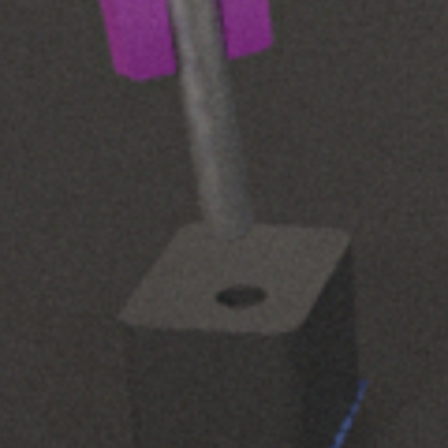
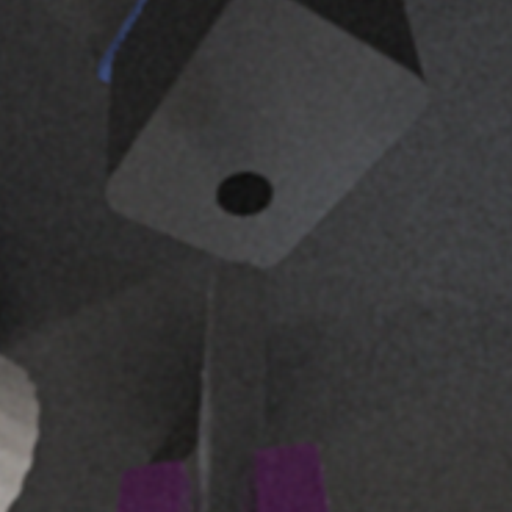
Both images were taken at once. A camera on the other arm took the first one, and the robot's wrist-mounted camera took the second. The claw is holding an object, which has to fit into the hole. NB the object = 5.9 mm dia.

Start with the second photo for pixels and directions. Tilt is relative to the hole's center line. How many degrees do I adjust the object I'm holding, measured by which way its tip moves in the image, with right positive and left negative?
-5°

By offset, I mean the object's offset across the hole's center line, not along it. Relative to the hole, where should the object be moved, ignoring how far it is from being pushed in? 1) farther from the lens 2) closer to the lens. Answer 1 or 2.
2

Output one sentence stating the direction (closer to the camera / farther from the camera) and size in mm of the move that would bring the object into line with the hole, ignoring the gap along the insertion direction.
Move it 2.1 mm closer to the camera.

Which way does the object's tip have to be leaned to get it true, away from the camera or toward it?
Away

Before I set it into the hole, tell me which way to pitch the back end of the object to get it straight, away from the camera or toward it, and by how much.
Toward the camera by 3°

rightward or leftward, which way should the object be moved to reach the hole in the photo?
rightward

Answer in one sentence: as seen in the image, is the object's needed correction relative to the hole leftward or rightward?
Its needed correction is rightward.
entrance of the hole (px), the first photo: x=241, y=296
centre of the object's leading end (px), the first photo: x=230, y=230
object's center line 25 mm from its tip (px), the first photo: x=196, y=41
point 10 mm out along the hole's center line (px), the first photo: x=234, y=222
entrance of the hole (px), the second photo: x=244, y=194
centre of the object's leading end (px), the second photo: x=239, y=276
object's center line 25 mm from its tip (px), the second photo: x=228, y=489
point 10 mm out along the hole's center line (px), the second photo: x=250, y=261
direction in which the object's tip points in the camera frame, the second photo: [0.05, -0.86, 0.51]
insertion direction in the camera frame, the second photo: [-0.04, -0.83, 0.55]
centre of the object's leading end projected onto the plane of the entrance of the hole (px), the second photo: x=234, y=209
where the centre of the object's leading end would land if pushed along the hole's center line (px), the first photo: x=237, y=305

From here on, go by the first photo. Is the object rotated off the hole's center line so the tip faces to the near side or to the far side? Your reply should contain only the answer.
far side

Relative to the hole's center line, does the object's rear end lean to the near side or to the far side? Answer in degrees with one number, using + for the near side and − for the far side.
+4
